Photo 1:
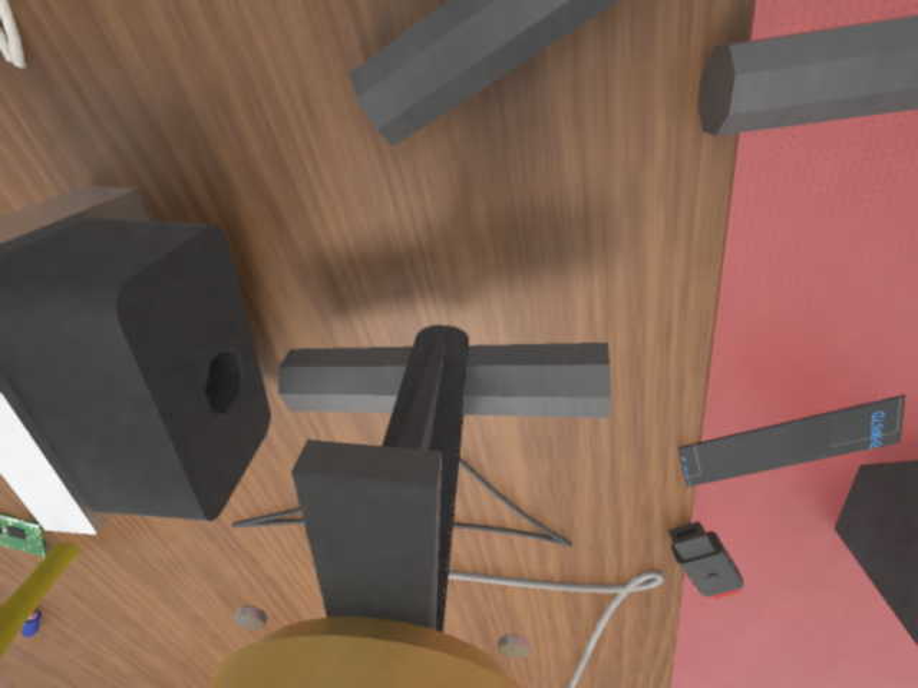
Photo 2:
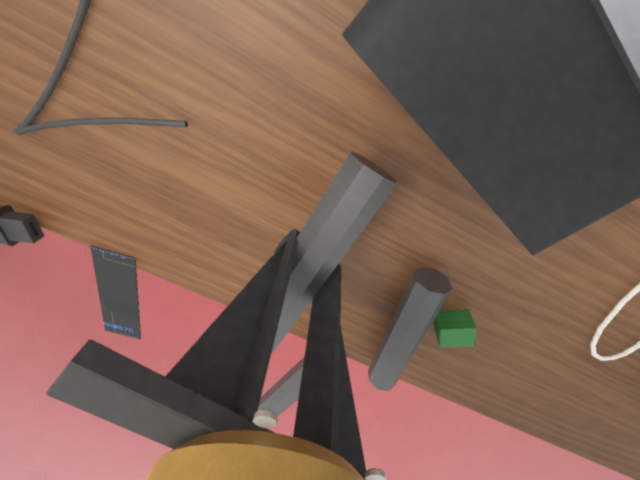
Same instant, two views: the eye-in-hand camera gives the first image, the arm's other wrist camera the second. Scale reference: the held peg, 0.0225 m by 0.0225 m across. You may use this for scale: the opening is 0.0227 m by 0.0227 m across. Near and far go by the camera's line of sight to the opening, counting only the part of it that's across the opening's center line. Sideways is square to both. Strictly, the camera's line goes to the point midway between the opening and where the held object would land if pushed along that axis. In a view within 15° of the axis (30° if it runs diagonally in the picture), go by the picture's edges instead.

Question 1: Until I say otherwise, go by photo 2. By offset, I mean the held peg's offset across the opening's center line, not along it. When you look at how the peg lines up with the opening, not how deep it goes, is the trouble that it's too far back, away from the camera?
Yes

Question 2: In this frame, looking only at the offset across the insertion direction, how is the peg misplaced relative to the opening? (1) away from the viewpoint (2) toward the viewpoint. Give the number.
1

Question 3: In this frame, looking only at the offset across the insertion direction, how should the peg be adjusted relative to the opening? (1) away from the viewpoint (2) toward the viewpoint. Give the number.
2

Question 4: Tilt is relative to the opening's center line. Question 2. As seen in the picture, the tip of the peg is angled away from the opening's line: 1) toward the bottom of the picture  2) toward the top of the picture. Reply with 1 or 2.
2

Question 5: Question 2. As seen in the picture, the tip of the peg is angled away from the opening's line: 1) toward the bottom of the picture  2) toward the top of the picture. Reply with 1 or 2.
2

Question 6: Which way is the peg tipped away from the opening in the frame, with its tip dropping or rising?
rising

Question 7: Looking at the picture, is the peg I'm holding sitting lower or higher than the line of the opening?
higher

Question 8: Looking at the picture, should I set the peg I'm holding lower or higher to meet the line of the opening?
lower

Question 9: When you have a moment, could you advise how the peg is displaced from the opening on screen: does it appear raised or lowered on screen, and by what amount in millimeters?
Raised, 1.9 mm
